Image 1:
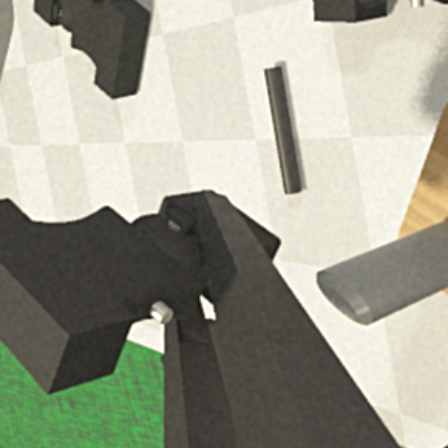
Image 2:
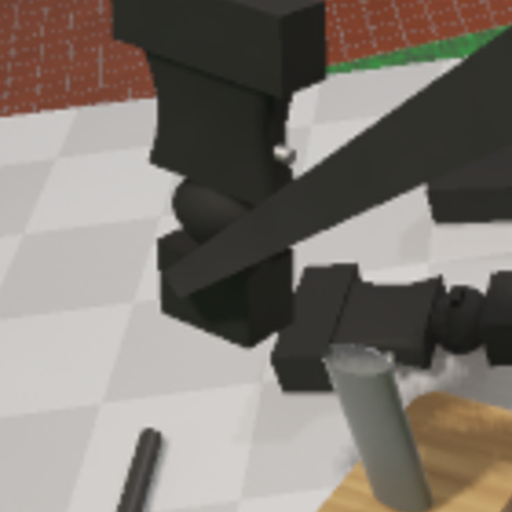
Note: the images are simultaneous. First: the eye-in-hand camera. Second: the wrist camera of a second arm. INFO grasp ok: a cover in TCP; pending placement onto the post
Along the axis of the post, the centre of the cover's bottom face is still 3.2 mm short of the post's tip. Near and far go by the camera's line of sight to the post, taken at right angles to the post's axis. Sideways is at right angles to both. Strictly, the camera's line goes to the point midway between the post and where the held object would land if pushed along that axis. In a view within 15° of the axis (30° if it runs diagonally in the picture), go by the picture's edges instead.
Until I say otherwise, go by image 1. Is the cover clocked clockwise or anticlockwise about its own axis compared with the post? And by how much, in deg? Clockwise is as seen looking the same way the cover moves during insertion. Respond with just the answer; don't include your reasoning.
0°

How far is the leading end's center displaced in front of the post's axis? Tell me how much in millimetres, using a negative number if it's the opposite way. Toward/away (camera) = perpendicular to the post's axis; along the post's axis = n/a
-17

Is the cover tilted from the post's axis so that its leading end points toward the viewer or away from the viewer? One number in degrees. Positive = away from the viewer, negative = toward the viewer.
17

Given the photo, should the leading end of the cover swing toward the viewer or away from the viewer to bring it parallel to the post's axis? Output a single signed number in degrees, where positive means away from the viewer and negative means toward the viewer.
-17

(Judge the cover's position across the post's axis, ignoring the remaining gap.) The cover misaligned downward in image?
No

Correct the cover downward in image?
Yes

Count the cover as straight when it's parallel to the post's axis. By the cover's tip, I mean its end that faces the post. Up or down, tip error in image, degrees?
Down 3°

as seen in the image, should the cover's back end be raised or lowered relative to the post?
it should be lowered.
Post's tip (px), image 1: [336, 300]
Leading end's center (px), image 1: [234, 238]
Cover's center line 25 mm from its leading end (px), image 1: [152, 257]
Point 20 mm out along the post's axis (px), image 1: [253, 336]
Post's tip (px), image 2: [354, 352]
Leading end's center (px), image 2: [228, 317]
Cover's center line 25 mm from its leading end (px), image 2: [224, 189]
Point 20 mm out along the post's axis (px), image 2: [323, 260]
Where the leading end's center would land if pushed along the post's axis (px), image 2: [234, 331]
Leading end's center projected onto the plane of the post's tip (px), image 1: [246, 234]

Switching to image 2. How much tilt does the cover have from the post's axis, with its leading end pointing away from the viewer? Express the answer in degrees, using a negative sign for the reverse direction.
-3

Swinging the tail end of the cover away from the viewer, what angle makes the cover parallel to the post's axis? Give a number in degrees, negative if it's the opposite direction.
-3
